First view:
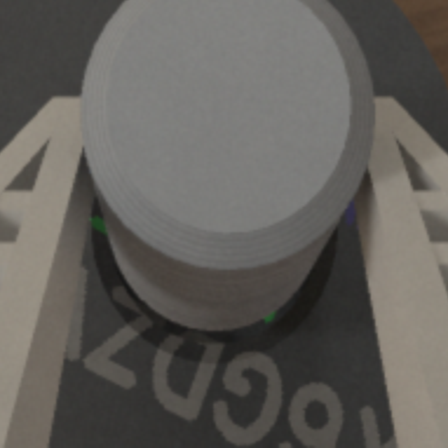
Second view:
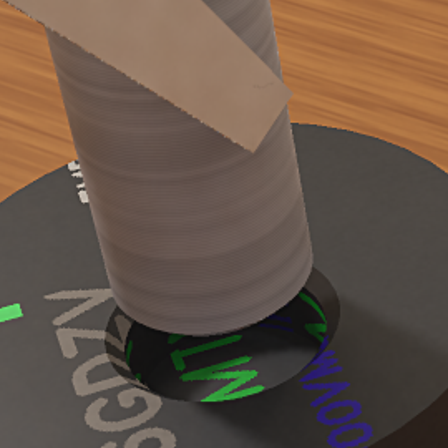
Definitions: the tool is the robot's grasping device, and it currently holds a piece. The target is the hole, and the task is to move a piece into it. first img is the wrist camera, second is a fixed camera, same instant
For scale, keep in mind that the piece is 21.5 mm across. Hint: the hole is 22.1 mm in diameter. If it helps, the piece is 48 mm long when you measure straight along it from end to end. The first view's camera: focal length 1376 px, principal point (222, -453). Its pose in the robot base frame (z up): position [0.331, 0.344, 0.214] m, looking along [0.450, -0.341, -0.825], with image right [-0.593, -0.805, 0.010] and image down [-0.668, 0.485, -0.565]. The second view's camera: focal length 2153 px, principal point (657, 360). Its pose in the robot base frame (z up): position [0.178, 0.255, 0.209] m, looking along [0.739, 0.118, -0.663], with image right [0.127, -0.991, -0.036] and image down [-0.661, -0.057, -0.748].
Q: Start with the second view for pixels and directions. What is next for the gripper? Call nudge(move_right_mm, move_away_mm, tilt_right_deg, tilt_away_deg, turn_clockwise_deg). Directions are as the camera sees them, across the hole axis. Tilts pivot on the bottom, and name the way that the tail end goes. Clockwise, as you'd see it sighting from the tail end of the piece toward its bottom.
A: nudge(-0.1, -0.1, 0, 1, 0)
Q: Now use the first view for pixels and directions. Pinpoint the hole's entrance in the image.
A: (214, 220)
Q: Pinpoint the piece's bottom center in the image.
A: (215, 209)
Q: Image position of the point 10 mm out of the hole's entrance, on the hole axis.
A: (215, 203)
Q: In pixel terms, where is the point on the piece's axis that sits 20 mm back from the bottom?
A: (219, 171)
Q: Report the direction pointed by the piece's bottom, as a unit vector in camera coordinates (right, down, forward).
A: [-0.03, 0.57, 0.82]
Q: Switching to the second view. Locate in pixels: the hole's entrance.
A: (223, 322)
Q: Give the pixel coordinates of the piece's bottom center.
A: (214, 281)
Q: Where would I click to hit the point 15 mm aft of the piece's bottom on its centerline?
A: (191, 170)
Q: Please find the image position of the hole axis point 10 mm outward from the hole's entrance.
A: (207, 251)
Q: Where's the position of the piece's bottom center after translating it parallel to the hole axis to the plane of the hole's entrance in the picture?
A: (223, 322)
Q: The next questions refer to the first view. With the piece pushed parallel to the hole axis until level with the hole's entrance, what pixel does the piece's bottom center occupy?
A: (214, 218)
